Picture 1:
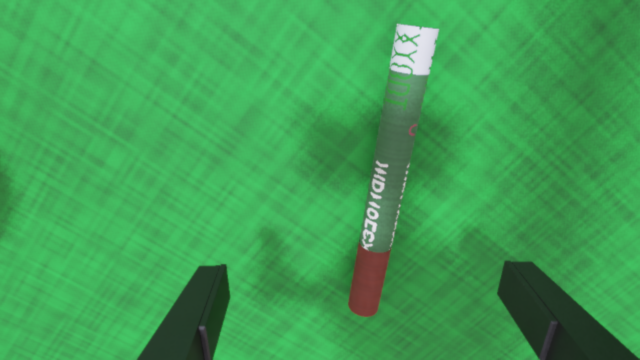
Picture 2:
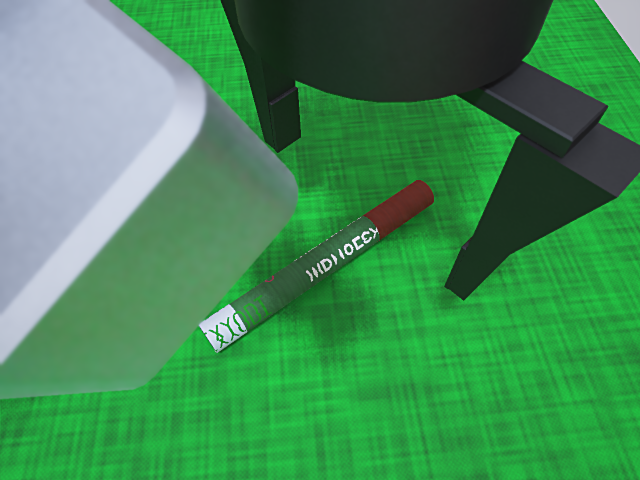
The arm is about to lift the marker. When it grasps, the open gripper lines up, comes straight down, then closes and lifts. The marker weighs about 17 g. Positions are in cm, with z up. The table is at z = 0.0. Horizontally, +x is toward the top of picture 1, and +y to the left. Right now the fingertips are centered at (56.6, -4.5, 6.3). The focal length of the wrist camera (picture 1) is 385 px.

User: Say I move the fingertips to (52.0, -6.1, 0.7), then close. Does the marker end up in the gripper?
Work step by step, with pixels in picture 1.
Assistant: Open fingertips: (291, 280) and (466, 277)
Their height above the table: 0.7 cm
Way in: clear.
The fingers overlap it by 1.0 cm from their tips.
Width at the pads: 1.6 cm
Once gripped, the pads press on it head-on.
Weight: about 17 g
Center of mass: (385, 189), 5.3 cm horizontally from the middle of where it's gripped
The pads can hold that.
Answer: Yes.

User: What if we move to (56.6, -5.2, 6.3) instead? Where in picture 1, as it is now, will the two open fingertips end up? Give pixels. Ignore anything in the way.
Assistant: (250, 280) and (521, 276)

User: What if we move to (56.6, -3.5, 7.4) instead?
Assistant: (189, 302) and (483, 298)

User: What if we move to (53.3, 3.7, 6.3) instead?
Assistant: (15, 355) and (265, 351)
